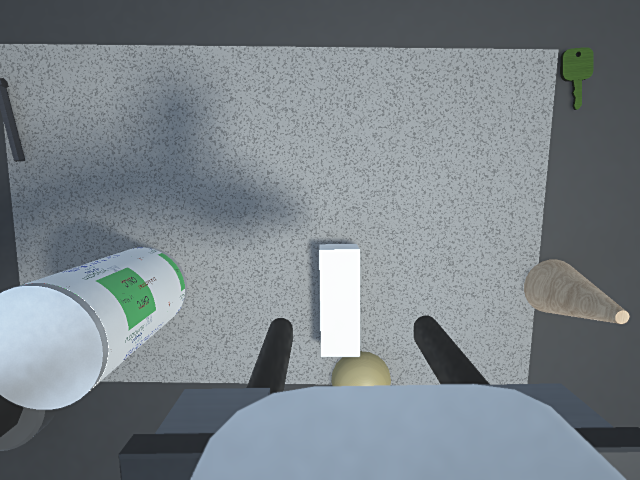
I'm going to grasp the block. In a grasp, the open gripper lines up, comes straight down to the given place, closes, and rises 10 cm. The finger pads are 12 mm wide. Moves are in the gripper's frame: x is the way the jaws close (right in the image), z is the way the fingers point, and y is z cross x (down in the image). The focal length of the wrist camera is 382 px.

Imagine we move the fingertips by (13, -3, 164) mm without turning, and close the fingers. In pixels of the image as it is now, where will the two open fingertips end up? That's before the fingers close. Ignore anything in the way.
(325, 247) and (379, 246)

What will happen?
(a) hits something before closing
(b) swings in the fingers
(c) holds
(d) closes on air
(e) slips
a

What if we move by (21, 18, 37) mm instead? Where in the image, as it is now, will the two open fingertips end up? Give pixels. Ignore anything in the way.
(347, 338) and (440, 337)

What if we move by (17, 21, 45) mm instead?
(336, 337) and (425, 336)
